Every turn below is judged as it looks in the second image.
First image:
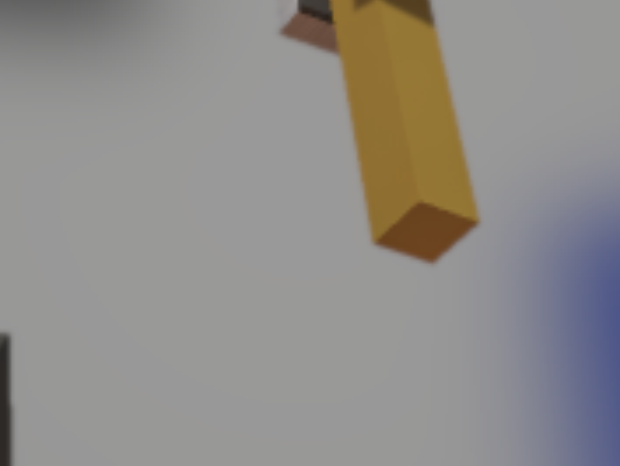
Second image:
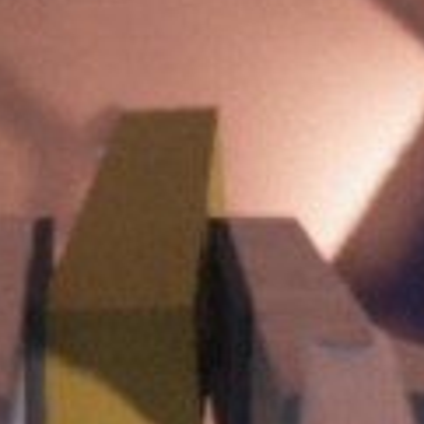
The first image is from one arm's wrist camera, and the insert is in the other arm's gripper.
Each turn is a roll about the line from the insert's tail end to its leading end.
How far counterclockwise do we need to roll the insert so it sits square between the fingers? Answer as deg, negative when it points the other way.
-4.2
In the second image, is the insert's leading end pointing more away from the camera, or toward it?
Away
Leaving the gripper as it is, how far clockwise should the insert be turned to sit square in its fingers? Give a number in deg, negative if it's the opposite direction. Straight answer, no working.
4.2
